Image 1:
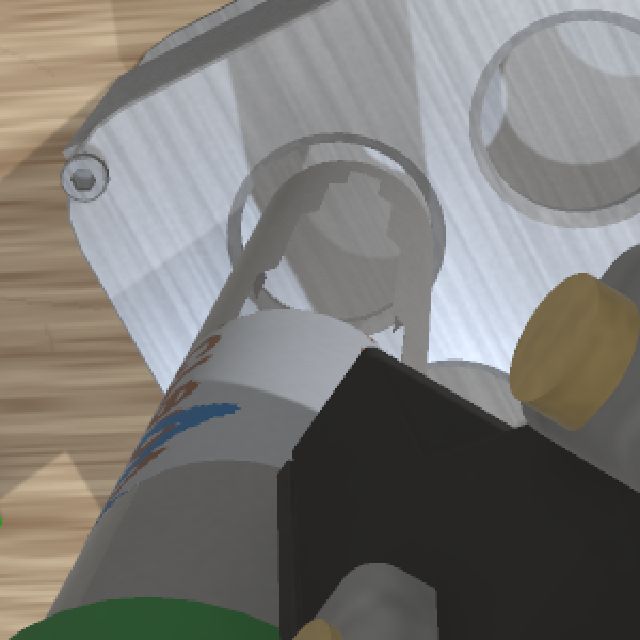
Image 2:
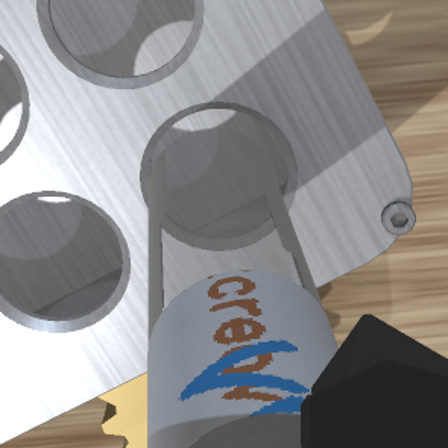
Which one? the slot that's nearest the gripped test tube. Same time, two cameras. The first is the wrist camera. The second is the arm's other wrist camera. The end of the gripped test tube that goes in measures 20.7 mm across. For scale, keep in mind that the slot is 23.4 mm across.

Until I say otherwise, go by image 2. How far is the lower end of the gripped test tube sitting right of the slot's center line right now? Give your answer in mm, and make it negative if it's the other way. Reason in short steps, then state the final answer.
Tip at (211, 185), slot at (219, 178)
Gap along the axis ≈ 2.8 mm
Pushed straight in, it lands at (212, 180)
Its miss has a component of 6.7 px left
Scale that way ≈ 5.98 px/mm
Offset = 6.7 / 5.98 = 1.1 mm
=> -1.1
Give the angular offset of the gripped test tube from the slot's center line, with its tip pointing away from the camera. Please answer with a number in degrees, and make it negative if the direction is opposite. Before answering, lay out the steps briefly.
If it were straight, the gripped test tube would be seen about 19° from end-on
It's seen about 22° from end-on
Its back end leans 22 - 19 = 3° away from the camera, so its tip points toward the camera
=> -3
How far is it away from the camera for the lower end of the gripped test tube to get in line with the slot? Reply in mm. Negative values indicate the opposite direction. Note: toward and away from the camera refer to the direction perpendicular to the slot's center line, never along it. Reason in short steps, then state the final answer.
Image 2: tip at (211, 185), slot at (219, 178)
Image 1: tip at (345, 243), slot at (335, 238)
Let g be the gap along the axis, d the offset away from image 2's camera, and s the offset to the right in image 2
s ≈ -1.1 mm
In image 2 it looks 1.4 mm out along the axis: 0.32 g + 0.95 d + 0.01 s = 1.4
In image 1 it looks 0.6 mm out along the axis: 0.33 g - 0.93 d - 0.13 s = 0.6
Solving: g = 2.9 mm, d = 0.5 mm
=> -0.5
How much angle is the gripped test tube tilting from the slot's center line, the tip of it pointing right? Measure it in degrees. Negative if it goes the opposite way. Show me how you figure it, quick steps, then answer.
Tip at (211, 185)
50 mm back along its center line: (240, 346)
If it were straight, that would be at (196, 331)
The difference has a component of 44.8 px right
At about 8.9 px/mm, that's 44.8 / 8.9 = 5.0 mm
Its back end leans asin(5.0 / 50) = 6° that way, so its tip points left
=> -6
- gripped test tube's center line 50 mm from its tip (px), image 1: (294, 425)
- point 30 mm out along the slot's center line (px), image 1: (337, 341)
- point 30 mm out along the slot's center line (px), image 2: (213, 248)
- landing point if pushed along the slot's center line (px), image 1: (345, 235)
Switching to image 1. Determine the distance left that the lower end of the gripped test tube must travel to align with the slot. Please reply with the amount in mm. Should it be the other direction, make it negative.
1.2
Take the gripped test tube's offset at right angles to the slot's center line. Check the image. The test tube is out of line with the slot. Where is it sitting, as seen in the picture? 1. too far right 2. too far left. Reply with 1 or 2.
1
